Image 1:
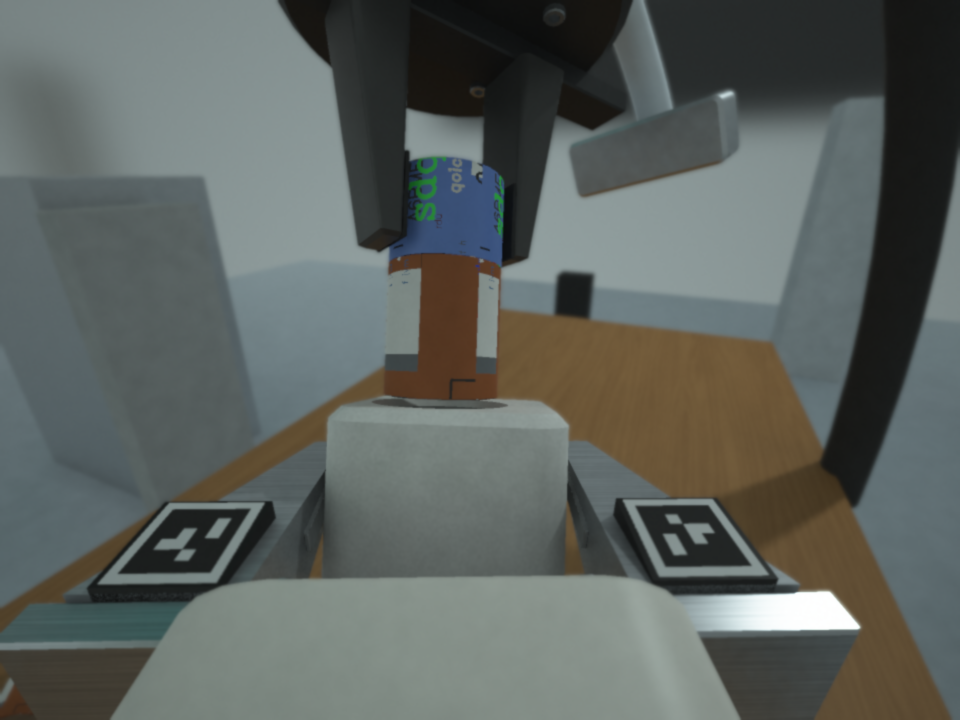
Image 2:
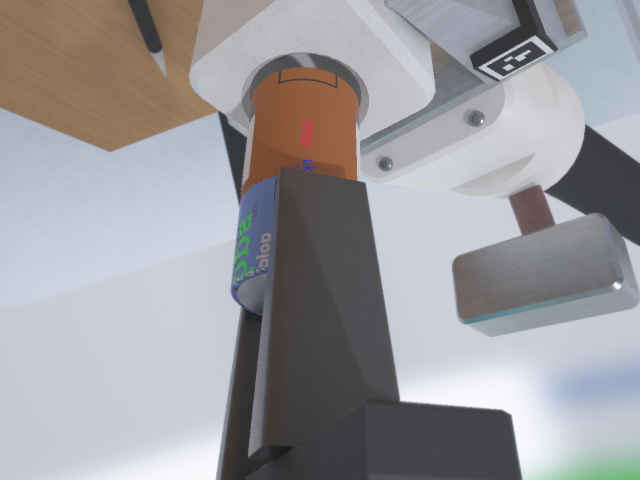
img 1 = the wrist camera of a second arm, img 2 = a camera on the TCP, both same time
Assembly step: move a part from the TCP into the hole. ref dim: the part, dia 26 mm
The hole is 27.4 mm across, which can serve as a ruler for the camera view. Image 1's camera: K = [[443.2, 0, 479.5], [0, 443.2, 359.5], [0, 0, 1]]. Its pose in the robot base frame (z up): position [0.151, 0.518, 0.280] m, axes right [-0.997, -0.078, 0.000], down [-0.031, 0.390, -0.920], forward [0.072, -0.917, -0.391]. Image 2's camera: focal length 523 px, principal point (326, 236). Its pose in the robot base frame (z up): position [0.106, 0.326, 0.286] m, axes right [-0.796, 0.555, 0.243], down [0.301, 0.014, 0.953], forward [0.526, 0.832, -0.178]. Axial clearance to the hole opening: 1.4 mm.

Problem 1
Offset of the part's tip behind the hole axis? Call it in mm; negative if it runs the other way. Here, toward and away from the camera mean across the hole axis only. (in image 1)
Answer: 0.0
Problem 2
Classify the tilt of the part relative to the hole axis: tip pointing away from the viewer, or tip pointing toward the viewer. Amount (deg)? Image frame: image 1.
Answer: 0.0°
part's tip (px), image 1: (440, 396)
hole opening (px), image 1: (440, 402)
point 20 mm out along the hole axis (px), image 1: (443, 316)
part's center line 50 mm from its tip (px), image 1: (448, 182)
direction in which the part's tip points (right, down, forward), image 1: [-0.03, 1.00, -0.02]
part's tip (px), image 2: (305, 107)
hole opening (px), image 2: (305, 103)
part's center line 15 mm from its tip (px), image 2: (303, 156)
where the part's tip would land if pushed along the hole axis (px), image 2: (305, 103)
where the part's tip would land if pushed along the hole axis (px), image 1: (440, 402)
